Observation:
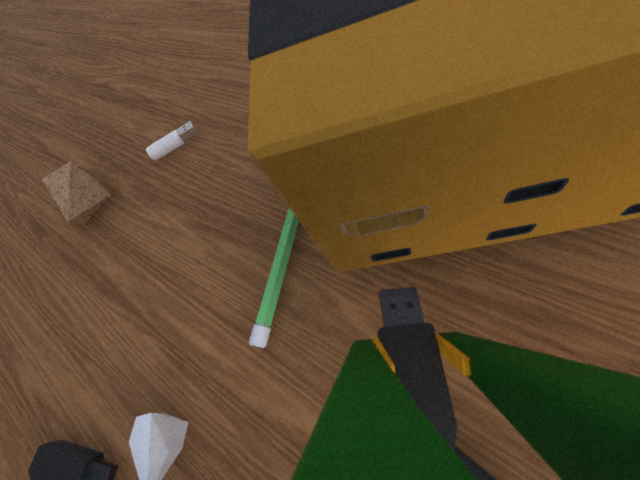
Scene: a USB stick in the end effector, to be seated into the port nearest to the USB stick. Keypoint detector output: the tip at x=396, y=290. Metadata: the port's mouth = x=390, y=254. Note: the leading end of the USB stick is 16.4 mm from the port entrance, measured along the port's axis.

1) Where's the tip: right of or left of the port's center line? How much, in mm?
0 mm
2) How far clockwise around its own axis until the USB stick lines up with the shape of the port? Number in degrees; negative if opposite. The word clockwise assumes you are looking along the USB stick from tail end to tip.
-14
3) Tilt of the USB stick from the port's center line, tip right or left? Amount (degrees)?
0 deg
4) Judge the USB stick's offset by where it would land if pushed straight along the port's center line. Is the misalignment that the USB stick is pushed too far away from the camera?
No
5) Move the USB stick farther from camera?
Yes
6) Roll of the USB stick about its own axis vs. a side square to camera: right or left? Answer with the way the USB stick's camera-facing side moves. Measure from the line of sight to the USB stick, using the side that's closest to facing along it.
right
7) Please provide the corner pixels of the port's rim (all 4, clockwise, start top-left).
x=373, y=255, x=407, y=248, x=408, y=254, x=374, y=260
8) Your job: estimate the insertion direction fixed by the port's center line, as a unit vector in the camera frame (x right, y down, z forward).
[-0.08, -0.89, 0.45]
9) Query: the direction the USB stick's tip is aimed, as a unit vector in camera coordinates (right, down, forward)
[-0.08, -0.90, 0.44]
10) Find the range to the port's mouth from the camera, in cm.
11.9 cm
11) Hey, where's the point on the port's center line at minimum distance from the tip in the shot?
x=399, y=296
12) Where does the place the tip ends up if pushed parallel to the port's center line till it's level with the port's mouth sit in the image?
x=387, y=245
